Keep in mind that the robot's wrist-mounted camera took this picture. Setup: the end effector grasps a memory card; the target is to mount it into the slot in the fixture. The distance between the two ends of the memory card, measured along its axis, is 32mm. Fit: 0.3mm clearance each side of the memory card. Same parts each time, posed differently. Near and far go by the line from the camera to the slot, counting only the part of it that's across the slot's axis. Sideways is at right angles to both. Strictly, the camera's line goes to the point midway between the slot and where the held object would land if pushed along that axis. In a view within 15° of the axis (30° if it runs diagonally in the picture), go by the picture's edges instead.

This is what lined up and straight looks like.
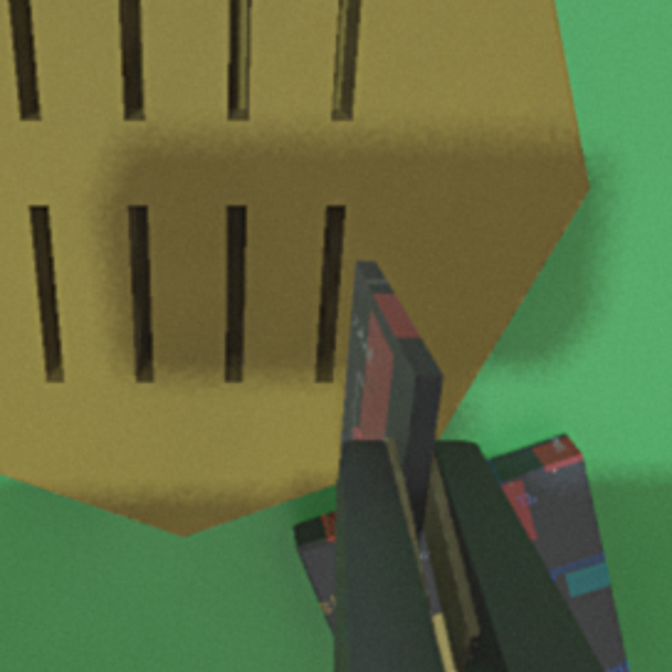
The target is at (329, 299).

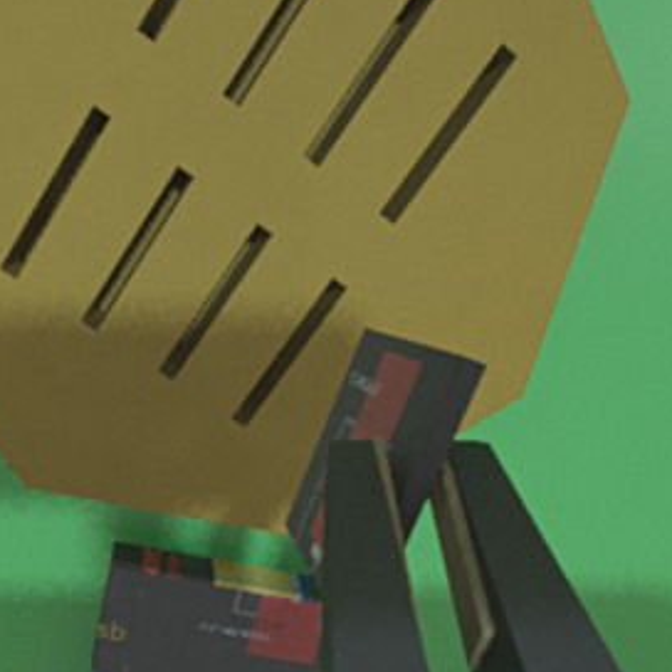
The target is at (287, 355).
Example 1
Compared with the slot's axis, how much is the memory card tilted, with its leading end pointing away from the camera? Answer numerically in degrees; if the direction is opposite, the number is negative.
+7
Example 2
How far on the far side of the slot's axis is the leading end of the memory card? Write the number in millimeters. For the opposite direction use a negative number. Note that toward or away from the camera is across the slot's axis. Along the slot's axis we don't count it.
+2.0
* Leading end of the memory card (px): (331, 431)

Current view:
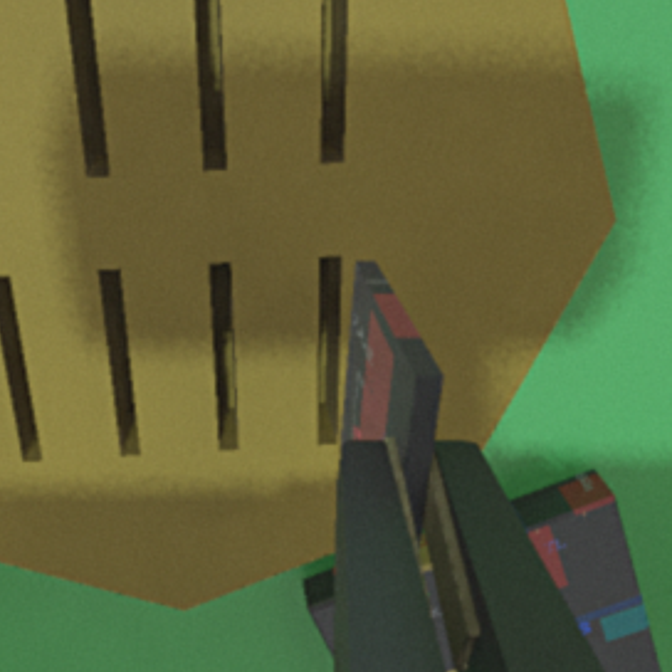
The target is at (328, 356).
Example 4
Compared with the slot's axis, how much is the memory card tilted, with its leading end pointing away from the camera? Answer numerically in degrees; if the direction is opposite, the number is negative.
+2
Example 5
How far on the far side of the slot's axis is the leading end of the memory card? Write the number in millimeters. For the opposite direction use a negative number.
-1.7
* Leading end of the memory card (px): (355, 368)

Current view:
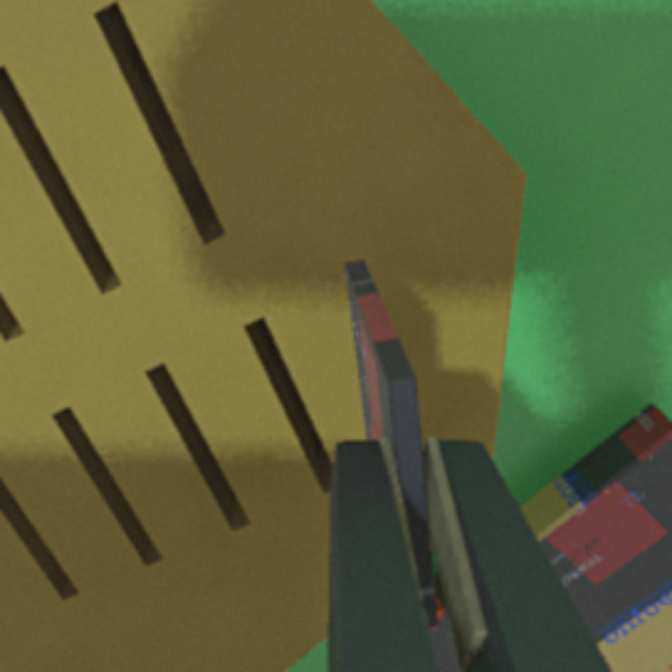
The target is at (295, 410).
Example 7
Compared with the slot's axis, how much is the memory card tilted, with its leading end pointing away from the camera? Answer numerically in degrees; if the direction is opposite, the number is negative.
0
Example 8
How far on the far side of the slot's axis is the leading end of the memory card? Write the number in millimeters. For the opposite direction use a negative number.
-4.8
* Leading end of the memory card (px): (366, 366)

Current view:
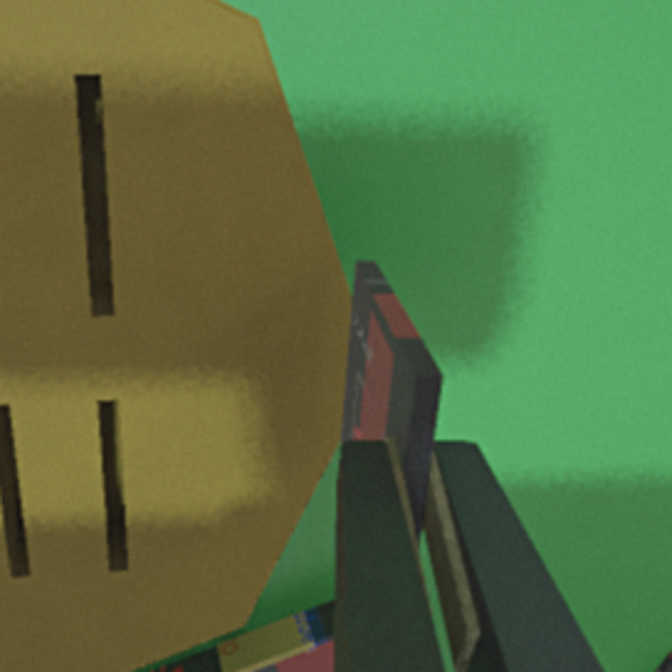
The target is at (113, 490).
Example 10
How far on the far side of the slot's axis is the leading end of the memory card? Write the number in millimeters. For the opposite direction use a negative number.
-9.7
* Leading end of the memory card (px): (355, 368)

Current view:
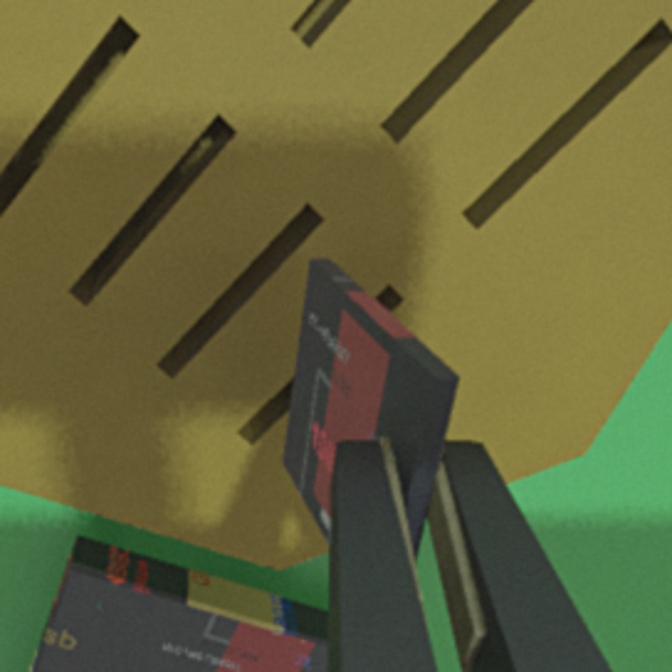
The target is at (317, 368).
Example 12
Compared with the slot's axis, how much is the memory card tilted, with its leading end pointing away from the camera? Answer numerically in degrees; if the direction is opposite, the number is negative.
-4
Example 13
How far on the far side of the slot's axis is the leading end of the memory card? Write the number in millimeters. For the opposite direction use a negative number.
-2.4
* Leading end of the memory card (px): (303, 365)

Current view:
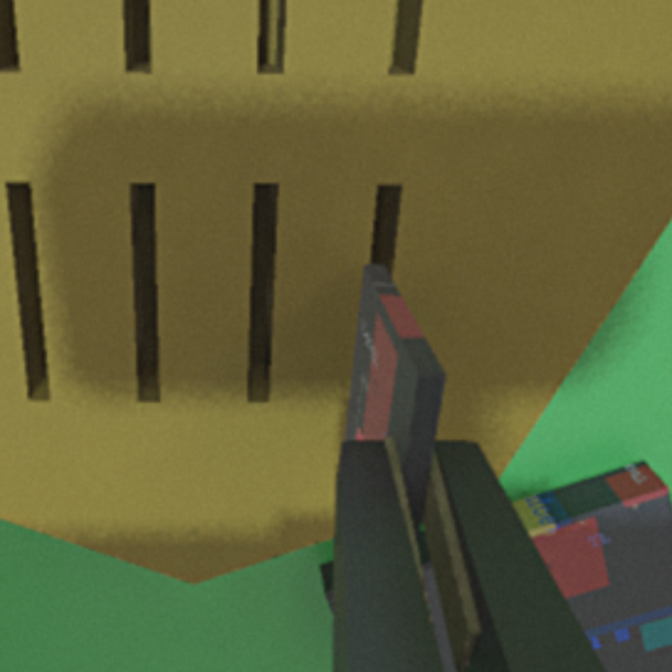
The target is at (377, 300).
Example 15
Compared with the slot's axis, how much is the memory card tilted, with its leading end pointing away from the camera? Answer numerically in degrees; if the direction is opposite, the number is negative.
+1
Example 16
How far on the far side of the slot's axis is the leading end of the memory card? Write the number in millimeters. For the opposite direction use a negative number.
+5.7
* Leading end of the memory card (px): (361, 372)

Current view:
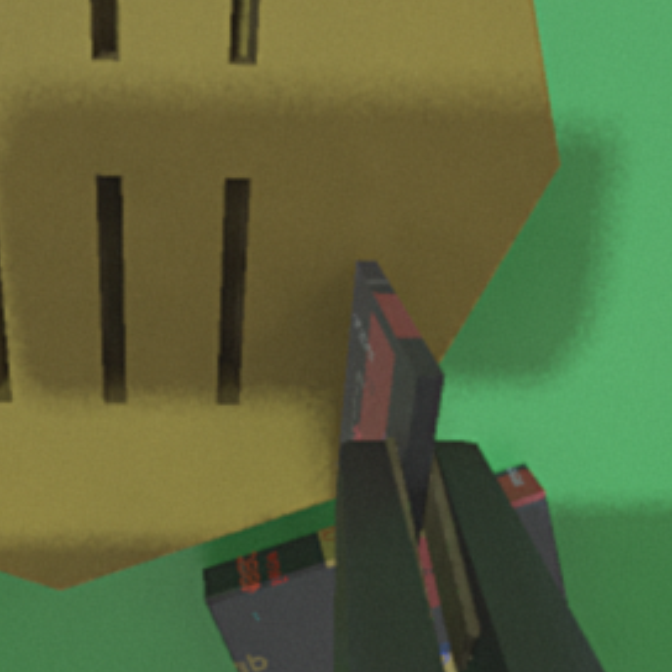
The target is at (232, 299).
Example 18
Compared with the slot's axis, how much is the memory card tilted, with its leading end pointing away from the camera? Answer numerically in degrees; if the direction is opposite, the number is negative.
+1
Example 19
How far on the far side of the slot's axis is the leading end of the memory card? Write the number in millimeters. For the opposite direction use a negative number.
+12.4
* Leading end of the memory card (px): (355, 368)
